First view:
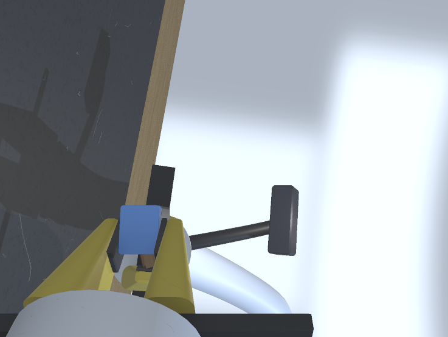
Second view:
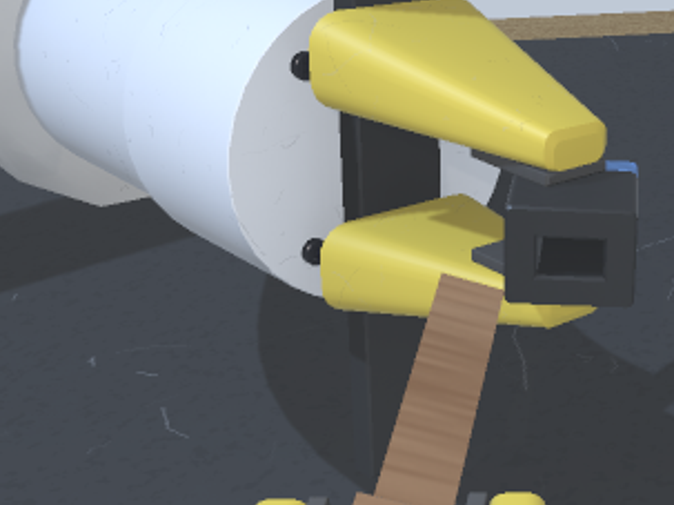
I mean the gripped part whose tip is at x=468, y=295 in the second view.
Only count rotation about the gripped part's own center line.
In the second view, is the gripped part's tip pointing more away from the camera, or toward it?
Away

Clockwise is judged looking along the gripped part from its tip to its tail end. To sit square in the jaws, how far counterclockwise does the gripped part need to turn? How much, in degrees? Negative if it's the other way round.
-22

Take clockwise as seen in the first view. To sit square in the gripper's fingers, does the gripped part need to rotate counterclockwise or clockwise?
Clockwise
